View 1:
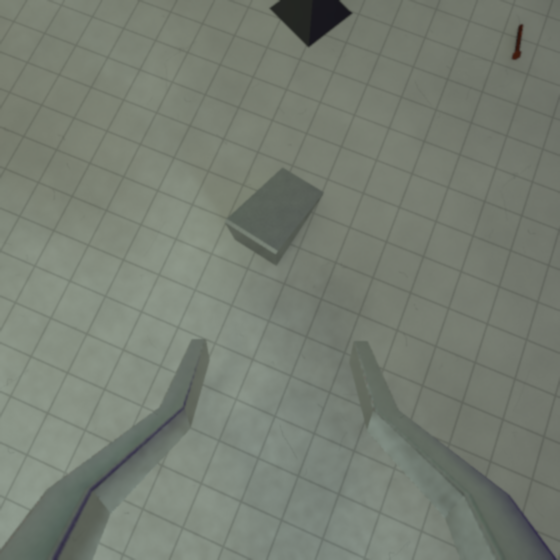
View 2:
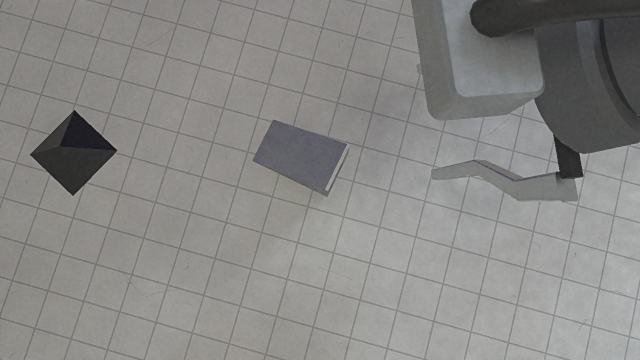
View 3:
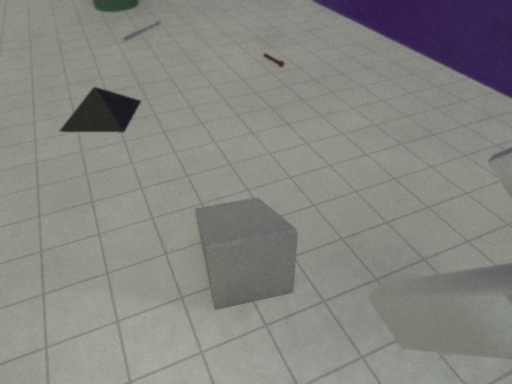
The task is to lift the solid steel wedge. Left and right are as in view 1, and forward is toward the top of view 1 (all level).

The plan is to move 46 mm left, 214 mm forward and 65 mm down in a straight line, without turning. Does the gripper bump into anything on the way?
Yes.
